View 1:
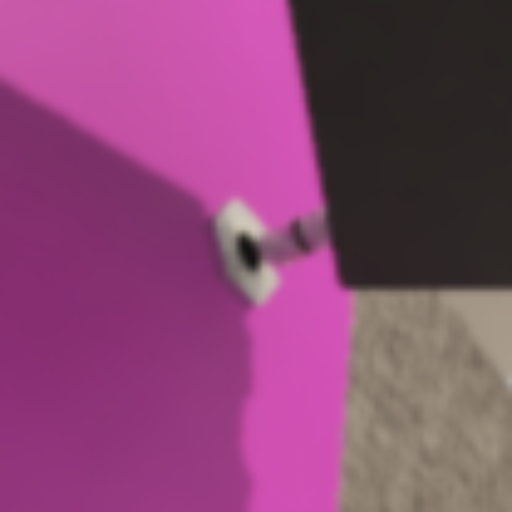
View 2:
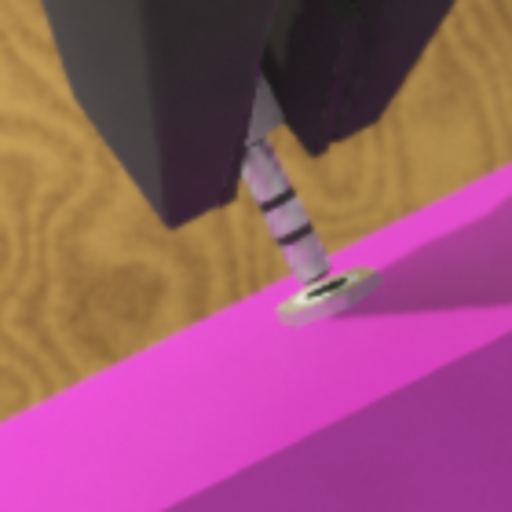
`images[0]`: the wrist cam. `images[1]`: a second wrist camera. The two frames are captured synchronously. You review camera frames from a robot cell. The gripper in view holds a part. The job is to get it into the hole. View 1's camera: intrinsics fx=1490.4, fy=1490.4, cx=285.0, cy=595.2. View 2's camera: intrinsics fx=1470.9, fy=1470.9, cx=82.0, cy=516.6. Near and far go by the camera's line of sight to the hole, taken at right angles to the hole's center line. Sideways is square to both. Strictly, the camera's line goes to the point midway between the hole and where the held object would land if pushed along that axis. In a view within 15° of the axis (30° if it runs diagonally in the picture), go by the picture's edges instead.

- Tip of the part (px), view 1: (263, 253)
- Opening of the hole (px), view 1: (248, 251)
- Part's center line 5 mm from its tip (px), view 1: (309, 233)
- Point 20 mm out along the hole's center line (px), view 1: (439, 179)
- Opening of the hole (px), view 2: (325, 289)
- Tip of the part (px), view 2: (317, 278)
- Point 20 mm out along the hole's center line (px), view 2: (237, 83)
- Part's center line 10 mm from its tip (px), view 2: (267, 180)
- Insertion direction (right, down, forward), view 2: [0.43, 0.86, 0.27]
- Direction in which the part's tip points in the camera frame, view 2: [0.49, 0.83, 0.27]
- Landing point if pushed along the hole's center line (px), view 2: (321, 288)
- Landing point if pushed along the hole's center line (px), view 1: (253, 257)
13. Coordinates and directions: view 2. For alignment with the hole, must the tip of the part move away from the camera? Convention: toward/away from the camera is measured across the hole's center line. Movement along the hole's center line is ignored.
No
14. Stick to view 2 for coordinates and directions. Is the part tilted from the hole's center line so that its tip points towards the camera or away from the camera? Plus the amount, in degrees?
0.9 deg away
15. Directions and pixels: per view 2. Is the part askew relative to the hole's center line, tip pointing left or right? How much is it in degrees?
3.7 deg right
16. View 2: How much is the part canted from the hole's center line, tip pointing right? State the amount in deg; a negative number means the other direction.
3.7
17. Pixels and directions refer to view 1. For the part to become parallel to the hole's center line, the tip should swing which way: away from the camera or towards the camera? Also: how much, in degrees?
2.8 deg away
